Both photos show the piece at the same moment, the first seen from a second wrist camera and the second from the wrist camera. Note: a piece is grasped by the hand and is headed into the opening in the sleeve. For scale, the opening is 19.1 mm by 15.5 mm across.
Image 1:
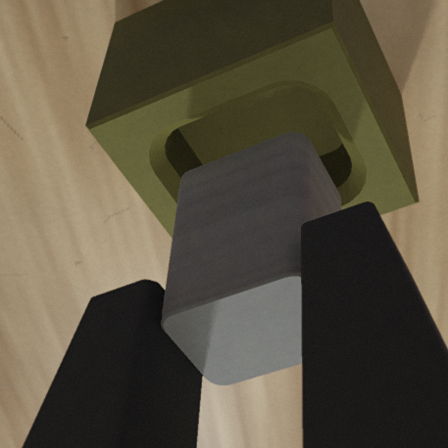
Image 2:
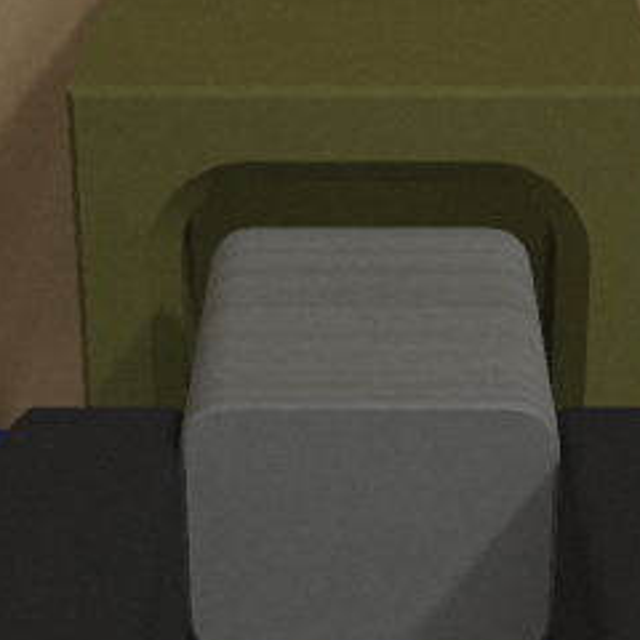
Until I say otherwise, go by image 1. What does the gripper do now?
It's lined up and straight, so guide it straight in.

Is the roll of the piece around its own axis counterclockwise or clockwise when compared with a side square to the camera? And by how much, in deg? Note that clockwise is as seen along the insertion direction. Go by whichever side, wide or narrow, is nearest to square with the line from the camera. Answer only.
counterclockwise, 28 degrees
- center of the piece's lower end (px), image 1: [261, 189]
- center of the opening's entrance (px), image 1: [258, 167]
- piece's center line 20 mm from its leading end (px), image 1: [256, 323]
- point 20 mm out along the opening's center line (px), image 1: [253, 295]
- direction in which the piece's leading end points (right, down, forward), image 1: [0.00, -0.71, 0.71]
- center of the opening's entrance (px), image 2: [368, 338]
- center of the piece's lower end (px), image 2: [370, 341]
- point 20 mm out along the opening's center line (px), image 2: [368, 512]
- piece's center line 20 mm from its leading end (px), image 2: [369, 521]
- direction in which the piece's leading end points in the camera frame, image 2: [0.00, -0.45, 0.89]
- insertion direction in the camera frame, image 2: [0.00, -0.45, 0.89]
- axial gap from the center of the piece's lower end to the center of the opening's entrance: 2.8 mm
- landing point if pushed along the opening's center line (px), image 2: [370, 320]
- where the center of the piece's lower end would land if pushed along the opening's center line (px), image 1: [261, 174]
